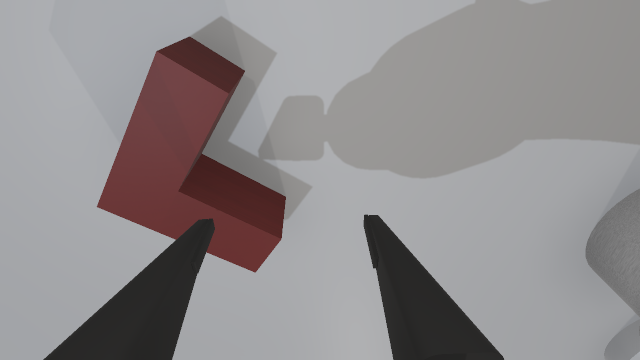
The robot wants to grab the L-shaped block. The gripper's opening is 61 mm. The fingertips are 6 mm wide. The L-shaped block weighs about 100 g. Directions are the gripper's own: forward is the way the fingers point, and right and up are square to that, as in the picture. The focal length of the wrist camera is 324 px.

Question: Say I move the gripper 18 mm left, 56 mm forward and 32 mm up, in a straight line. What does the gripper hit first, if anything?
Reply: The L-shaped block
